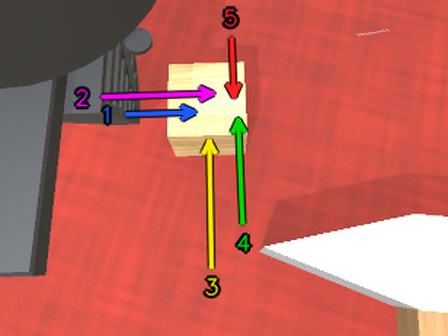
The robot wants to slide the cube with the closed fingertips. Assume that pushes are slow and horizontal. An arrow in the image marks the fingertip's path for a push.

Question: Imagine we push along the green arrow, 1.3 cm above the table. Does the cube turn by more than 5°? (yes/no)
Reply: yes
